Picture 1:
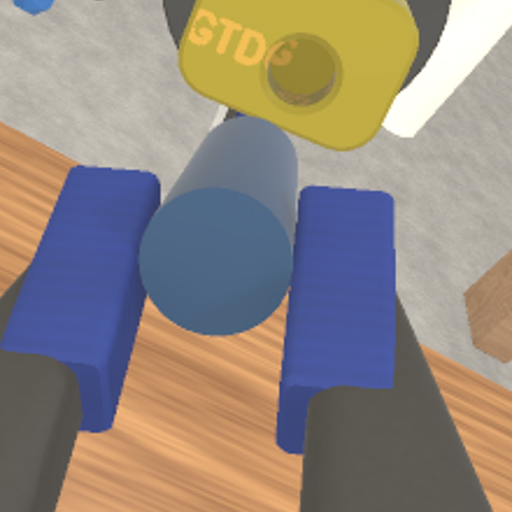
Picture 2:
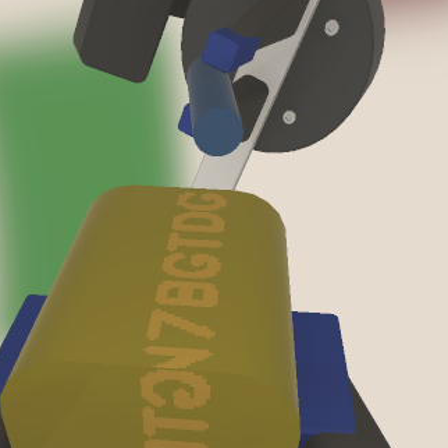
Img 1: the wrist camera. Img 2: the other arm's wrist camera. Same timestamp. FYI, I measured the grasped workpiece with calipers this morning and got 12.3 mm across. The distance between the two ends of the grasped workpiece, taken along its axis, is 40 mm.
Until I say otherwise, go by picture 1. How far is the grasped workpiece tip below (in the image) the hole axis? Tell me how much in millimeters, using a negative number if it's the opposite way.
-3.6
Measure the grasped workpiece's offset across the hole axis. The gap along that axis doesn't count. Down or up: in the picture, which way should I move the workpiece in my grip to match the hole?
down
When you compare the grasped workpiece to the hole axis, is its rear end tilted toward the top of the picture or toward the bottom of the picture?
up
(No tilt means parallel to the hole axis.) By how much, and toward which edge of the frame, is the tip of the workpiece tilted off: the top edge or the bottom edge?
8° toward the bottom edge
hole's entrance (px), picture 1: (301, 74)
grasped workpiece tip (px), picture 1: (246, 167)
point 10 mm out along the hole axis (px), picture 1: (299, 88)
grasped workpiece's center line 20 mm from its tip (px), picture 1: (234, 205)
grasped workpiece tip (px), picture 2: (218, 132)
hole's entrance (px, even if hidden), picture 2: (206, 313)
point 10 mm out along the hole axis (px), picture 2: (210, 278)
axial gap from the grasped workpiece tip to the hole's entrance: 63.4 mm
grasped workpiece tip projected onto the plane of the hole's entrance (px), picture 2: (196, 285)
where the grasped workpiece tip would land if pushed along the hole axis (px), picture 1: (276, 54)
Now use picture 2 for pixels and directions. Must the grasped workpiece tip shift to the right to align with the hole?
yes
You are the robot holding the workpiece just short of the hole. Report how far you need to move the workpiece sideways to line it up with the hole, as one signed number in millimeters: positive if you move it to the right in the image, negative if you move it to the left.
+2.1 mm
